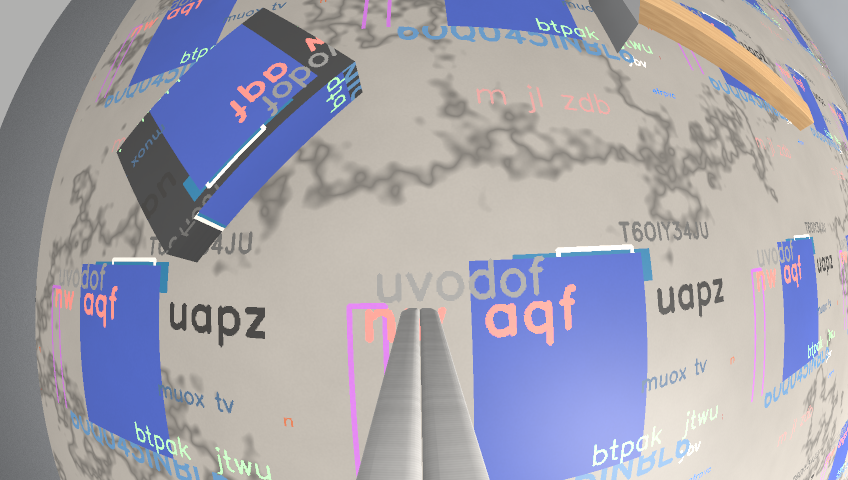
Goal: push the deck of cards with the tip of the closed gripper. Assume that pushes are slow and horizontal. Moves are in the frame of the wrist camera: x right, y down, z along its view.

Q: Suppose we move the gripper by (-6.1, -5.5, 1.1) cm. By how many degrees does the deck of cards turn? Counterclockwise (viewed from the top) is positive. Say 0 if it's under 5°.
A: 0
